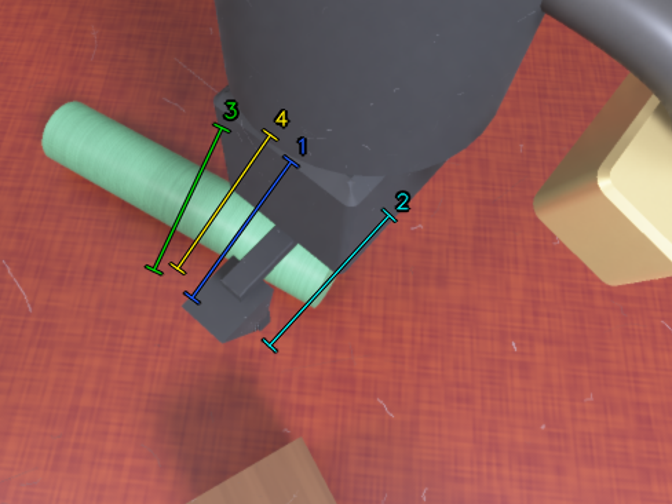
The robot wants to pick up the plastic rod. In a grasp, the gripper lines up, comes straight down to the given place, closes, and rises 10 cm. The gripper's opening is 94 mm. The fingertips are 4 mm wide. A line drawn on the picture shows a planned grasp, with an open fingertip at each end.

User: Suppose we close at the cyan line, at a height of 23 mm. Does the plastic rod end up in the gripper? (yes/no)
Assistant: no
